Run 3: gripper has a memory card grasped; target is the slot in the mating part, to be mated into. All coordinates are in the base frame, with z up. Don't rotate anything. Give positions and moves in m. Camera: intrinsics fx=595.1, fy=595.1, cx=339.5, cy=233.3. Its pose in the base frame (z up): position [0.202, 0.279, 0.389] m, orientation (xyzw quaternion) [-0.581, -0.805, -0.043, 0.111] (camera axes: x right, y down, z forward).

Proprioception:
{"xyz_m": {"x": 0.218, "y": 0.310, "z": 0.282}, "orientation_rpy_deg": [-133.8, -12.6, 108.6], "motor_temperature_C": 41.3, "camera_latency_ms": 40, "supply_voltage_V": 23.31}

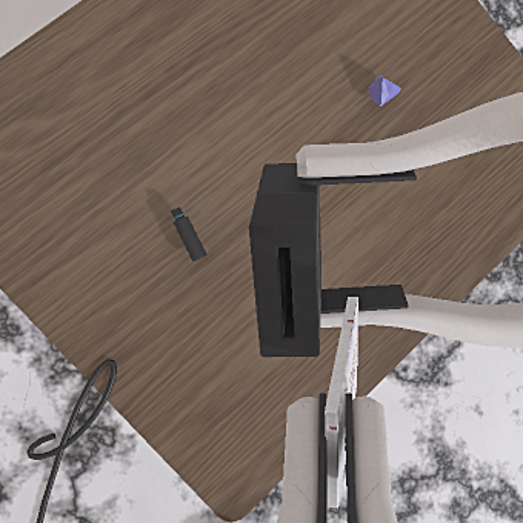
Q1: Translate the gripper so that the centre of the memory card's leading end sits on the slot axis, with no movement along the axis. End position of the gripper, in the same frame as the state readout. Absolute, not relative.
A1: {"x": 0.216, "y": 0.294, "z": 0.283}
